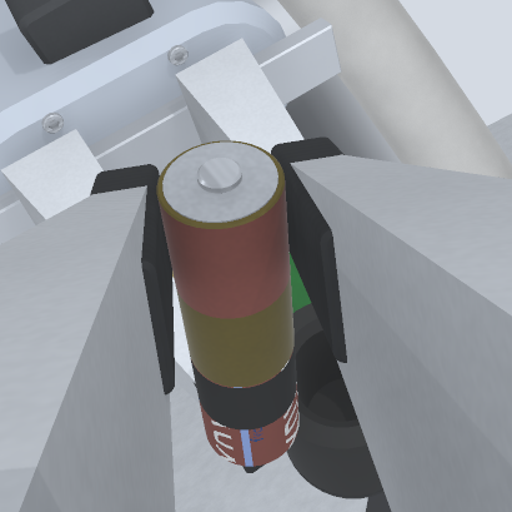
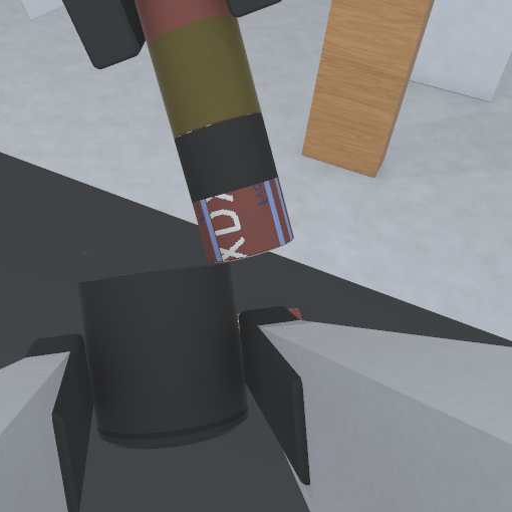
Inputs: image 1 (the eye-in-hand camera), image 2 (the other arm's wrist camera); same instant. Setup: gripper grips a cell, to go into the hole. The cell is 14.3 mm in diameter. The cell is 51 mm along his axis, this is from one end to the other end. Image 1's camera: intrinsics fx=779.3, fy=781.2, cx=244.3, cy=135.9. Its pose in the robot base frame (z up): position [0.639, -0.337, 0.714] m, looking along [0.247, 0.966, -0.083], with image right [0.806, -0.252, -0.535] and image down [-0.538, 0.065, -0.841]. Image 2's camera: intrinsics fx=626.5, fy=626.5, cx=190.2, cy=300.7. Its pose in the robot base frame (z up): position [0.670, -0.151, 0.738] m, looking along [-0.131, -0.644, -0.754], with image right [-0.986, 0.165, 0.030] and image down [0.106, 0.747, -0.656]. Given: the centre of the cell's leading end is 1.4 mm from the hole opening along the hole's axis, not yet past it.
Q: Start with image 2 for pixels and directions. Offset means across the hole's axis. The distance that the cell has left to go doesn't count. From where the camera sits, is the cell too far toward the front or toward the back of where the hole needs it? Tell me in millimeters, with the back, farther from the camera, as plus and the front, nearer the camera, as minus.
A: +1 mm

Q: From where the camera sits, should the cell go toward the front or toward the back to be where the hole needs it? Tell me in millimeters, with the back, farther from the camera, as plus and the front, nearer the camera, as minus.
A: -1 mm

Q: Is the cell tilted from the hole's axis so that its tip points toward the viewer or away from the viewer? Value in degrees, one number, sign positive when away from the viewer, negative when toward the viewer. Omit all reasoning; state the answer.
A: 6

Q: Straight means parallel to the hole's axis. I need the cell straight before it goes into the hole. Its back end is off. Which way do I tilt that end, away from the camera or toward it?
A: Away from the camera.

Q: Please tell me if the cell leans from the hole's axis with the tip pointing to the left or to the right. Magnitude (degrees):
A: 9° right

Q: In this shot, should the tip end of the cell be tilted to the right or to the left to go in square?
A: It should be tilted to the left.
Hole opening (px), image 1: (340, 368)
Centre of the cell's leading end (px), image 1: (252, 422)
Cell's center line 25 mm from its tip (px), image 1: (238, 319)
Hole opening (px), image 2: (153, 272)
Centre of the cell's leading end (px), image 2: (251, 251)
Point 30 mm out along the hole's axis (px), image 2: (129, 83)
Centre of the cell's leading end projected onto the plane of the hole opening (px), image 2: (252, 259)
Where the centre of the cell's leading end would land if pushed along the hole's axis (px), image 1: (253, 425)
